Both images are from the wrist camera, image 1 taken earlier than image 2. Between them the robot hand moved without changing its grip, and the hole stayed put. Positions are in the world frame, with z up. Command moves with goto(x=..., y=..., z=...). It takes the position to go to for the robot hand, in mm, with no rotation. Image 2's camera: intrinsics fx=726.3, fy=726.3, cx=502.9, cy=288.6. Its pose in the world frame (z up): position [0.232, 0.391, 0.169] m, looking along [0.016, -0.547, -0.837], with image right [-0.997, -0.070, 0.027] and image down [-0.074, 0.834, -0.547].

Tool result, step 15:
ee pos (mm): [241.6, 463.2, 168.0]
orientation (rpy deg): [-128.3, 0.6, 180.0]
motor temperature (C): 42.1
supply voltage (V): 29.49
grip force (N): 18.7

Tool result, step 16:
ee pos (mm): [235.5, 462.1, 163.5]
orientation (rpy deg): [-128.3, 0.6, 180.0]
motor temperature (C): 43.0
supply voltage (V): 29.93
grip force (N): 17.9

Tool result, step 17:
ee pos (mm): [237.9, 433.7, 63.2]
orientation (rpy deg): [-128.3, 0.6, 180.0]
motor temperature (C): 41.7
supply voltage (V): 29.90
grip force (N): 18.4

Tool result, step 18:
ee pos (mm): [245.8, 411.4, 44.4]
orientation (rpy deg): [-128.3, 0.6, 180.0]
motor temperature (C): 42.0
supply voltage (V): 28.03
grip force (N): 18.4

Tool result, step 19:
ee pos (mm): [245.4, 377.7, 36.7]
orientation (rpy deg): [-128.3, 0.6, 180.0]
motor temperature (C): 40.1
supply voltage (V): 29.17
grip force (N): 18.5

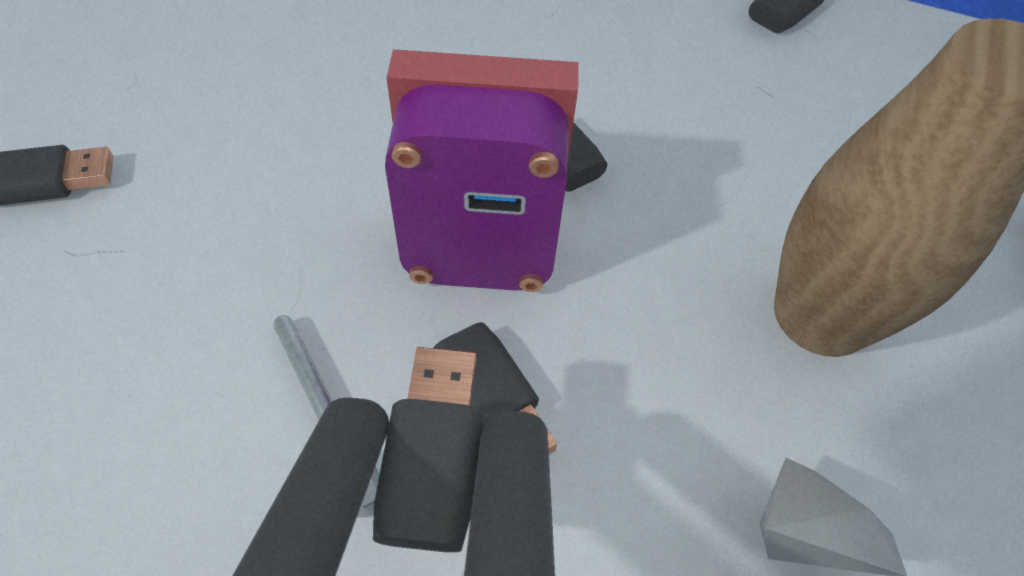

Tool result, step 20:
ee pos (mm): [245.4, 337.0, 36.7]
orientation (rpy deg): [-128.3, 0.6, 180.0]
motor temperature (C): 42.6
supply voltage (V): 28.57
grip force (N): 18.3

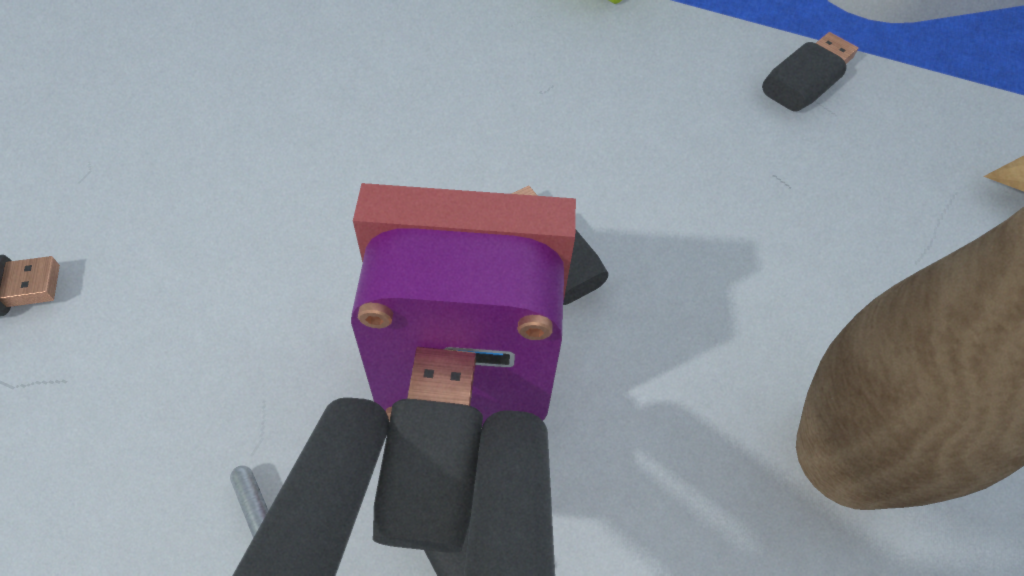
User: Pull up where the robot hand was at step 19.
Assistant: [245.4, 377.7, 36.7]

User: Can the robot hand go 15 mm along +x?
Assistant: goto(x=260.4, y=337.0, z=36.7)
